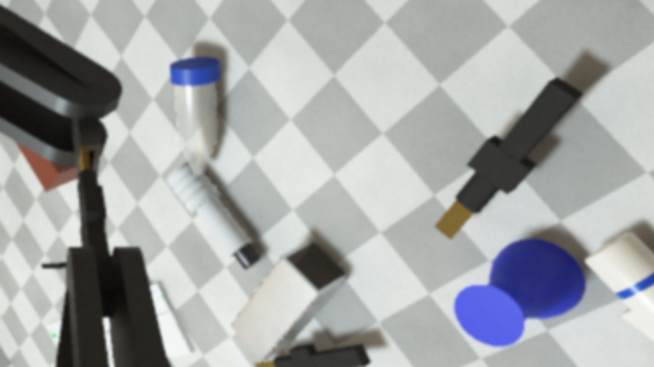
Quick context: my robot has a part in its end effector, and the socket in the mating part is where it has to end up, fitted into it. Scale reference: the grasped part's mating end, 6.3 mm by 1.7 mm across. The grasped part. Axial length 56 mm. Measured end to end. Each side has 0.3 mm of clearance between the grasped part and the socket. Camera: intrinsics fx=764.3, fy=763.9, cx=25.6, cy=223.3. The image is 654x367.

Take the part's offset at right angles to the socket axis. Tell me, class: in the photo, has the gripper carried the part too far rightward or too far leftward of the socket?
It has carried it too far leftward.
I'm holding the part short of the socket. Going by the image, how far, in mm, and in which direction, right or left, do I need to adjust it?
1.3 mm, right
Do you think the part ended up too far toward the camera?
Yes
